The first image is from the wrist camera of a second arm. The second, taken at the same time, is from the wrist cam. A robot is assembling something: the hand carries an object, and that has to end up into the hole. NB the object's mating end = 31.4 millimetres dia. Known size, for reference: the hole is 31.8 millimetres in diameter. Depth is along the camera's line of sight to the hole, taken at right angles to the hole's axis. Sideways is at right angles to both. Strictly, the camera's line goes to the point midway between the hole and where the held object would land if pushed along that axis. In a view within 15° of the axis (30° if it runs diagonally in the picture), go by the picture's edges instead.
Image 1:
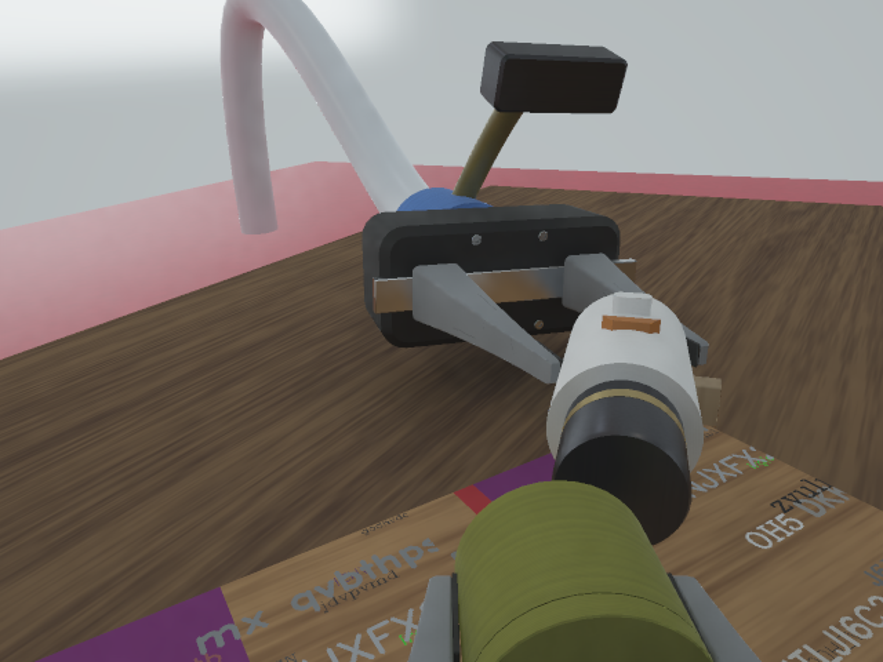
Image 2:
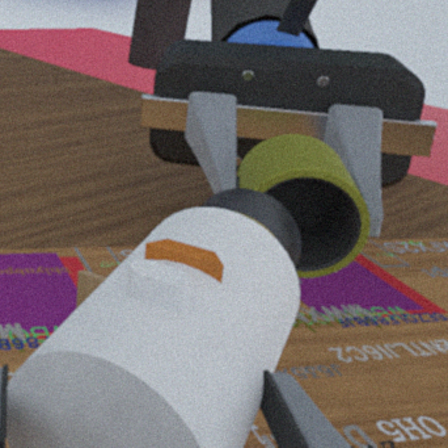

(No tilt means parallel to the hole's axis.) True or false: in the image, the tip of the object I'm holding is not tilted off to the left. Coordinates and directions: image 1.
False
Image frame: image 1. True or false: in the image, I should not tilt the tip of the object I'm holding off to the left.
True
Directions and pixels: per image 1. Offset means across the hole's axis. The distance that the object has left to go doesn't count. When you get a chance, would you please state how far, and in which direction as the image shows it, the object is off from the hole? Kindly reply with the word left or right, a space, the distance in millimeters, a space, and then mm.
right 19.1 mm
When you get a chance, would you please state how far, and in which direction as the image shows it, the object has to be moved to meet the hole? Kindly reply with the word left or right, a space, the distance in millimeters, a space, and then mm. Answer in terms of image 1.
left 19.1 mm
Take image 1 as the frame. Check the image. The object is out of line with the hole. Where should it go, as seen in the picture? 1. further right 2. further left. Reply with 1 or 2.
2
